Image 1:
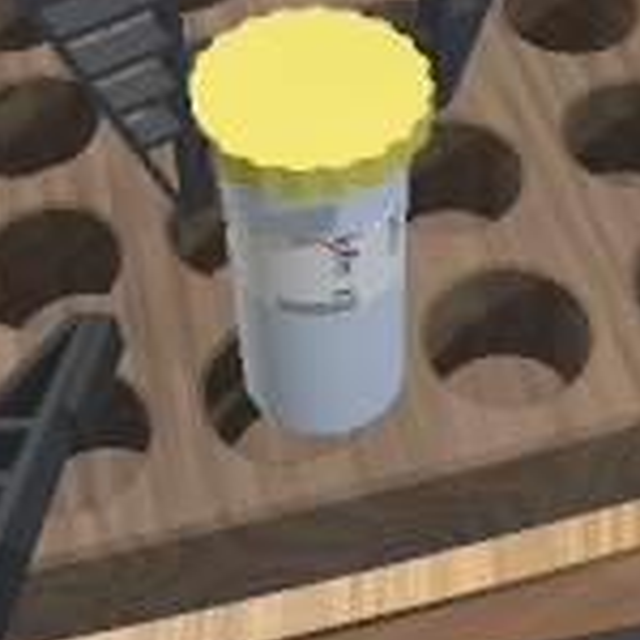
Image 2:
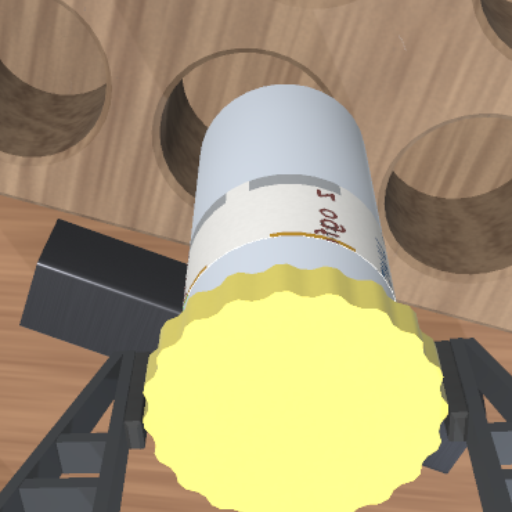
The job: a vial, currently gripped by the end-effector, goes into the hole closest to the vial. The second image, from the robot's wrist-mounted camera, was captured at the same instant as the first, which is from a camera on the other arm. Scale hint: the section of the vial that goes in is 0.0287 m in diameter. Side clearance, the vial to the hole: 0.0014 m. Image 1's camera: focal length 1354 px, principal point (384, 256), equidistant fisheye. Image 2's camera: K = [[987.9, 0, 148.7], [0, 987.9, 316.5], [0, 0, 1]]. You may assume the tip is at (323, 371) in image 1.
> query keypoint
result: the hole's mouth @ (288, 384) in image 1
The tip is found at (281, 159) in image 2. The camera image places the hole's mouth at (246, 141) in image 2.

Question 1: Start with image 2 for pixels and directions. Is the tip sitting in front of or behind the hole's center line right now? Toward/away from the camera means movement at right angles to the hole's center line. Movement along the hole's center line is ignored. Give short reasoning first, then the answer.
Image 2: tip at (281, 159), hole at (246, 141)
Image 1: tip at (323, 371), hole at (288, 384)
Let g be the gap along the axis, d the offset away from image 2's camera, and s the offset to the right in image 2
s ≈ 6.6 mm
In image 2 it looks 2.0 mm out along the axis: 0.43 g + 0.9 d - 0.04 s = 2.0
In image 1 it looks 0.9 mm out along the axis: 0.56 g - 0.81 d + 0.14 s = 0.9
Solving: g = 2.1 mm, d = 1.5 mm
Answer: behind

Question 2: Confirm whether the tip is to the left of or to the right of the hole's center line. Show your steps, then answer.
Tip at (281, 159), hole at (246, 141)
Gap along the axis ≈ 2.1 mm
Pushed straight in, it lands at (282, 154)
Its miss has a component of 37.5 px to the right
Scale that way ≈ 5.65 px/mm
Offset = 37.5 / 5.65 = 6.6 mm
Answer: right

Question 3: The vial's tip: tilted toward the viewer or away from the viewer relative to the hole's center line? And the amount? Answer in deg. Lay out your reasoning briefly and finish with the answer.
Tip at (281, 159)
50 mm back along its center line: (288, 323)
If it were straight, that would be at (261, 325)
The difference has a component of 5.6 px toward the viewer
At about 6.0 px/mm, that's 5.6 / 6.0 = 0.9 mm
Its rear end leans asin(0.9 / 50) = 1° that way, so its tip points away from the viewer
Answer: away, 1°

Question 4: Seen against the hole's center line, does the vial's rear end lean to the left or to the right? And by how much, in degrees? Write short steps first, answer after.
Tip at (281, 159)
50 mm back along its center line: (288, 323)
If it were straight, that would be at (261, 325)
The difference has a component of 26.4 px to the right
At about 7.45 px/mm, that's 26.4 / 7.45 = 3.5 mm
Its rear end leans asin(3.5 / 50) = 4° that way, so its tip points to the left
Answer: right, 4°
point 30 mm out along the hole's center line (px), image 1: (267, 284)
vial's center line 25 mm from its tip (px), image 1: (318, 283)
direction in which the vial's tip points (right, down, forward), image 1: [0.00, 0.66, 0.75]
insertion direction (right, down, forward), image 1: [0.06, 0.63, 0.78]
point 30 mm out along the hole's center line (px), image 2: (230, 226)
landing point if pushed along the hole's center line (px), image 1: (324, 378)

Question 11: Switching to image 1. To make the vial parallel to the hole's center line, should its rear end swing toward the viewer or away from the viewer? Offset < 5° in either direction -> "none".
none

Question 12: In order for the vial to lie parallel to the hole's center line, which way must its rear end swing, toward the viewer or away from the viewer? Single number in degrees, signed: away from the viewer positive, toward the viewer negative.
-2

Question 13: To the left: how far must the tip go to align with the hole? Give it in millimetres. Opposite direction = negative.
6.8

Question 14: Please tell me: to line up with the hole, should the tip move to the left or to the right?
left
